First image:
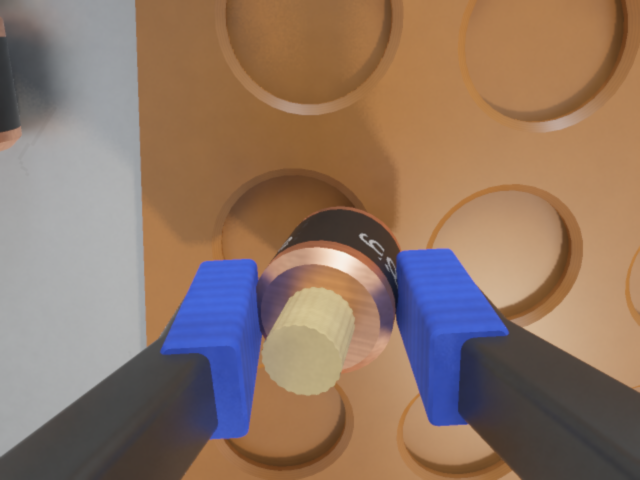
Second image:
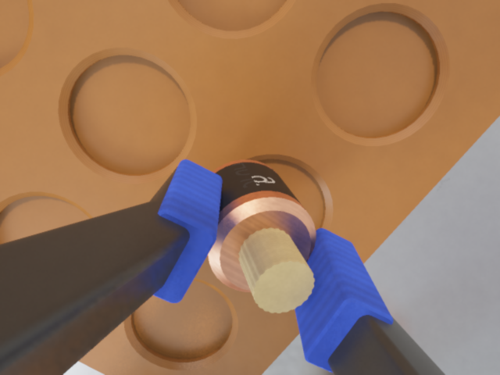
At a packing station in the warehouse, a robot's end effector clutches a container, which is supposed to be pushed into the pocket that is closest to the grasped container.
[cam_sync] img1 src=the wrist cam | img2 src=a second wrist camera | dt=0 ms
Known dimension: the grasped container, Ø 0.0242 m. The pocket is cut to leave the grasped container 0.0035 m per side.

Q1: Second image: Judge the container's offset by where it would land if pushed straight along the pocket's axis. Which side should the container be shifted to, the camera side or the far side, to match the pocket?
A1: The far side, 7.1 mm.
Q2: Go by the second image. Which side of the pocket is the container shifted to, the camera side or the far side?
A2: The camera side, 7.1 mm.
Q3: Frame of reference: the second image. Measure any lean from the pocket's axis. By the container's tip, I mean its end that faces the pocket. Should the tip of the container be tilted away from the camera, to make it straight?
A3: Yes
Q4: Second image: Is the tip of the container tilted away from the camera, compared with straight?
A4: No
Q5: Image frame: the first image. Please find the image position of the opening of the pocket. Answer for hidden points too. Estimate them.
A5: [293, 248]
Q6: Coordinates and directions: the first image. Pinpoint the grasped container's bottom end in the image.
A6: [345, 259]
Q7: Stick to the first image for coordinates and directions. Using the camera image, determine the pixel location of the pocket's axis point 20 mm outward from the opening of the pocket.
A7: [291, 288]
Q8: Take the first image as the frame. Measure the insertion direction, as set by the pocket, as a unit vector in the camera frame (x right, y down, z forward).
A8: [-0.03, -0.34, 0.94]
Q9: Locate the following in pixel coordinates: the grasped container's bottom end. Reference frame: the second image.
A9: [239, 199]
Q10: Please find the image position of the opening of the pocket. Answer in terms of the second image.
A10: [270, 214]
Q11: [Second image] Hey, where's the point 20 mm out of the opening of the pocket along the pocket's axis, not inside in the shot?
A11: [276, 249]
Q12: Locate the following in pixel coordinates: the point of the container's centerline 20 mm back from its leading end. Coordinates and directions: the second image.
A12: [259, 239]
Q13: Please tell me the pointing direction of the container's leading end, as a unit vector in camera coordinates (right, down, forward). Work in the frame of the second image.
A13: [-0.25, -0.42, 0.87]
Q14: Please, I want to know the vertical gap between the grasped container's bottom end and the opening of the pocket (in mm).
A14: 4.3
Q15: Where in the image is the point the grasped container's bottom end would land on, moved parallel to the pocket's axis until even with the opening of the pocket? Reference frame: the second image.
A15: [239, 193]
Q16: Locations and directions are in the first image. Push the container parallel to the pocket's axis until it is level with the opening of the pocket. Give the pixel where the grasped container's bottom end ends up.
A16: [344, 251]
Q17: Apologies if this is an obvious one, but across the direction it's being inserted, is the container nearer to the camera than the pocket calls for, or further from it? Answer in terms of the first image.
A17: further
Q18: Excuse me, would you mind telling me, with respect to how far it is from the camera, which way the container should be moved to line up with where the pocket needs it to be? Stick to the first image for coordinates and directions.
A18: Nearer the camera
